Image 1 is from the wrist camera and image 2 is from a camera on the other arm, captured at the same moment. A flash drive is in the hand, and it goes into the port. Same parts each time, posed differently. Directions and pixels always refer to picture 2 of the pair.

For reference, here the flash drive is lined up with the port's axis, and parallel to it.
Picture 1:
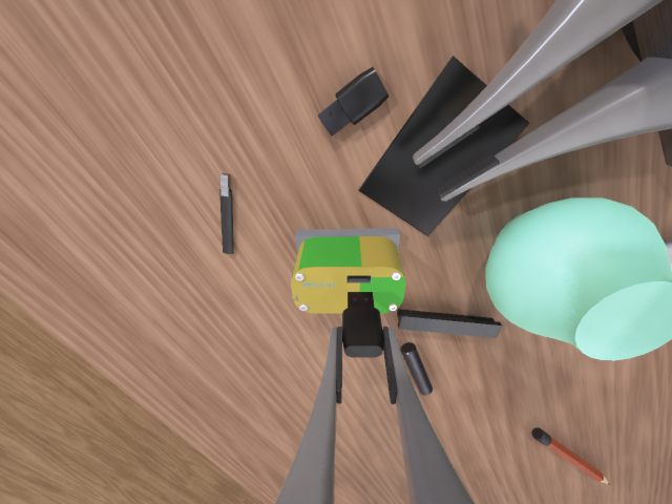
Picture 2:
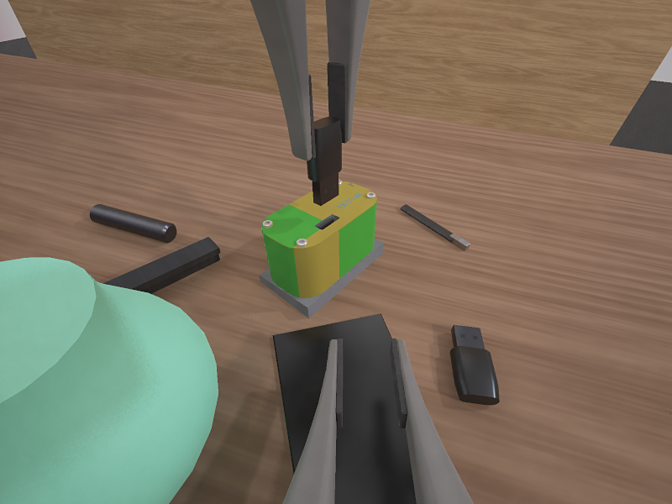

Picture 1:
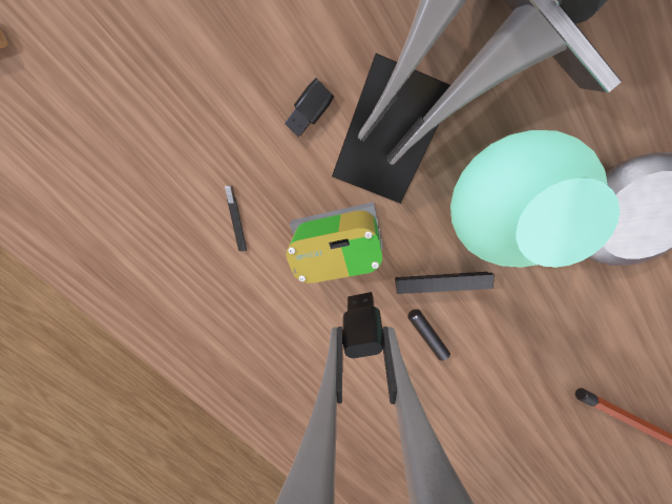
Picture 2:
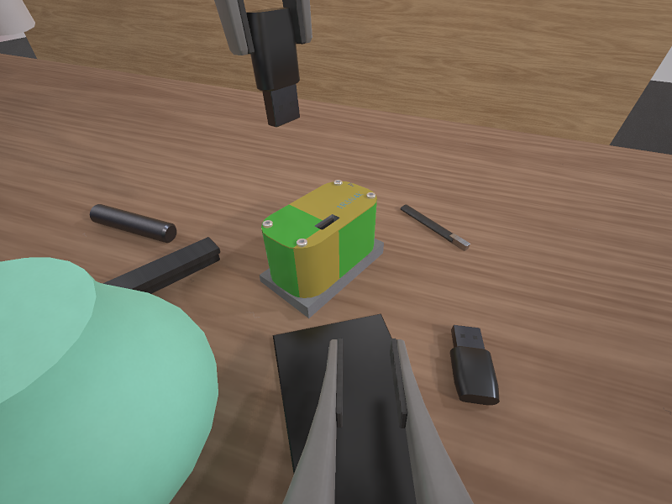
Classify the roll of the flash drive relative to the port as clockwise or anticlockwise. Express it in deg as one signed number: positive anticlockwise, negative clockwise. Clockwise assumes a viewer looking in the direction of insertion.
1
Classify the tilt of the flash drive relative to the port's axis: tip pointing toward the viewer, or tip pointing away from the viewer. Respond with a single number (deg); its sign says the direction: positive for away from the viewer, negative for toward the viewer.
0
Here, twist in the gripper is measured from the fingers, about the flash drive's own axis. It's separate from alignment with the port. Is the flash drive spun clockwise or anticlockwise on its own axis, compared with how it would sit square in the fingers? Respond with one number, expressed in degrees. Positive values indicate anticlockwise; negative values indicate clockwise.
14
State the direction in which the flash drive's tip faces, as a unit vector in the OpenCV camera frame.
[0.05, 0.77, 0.64]
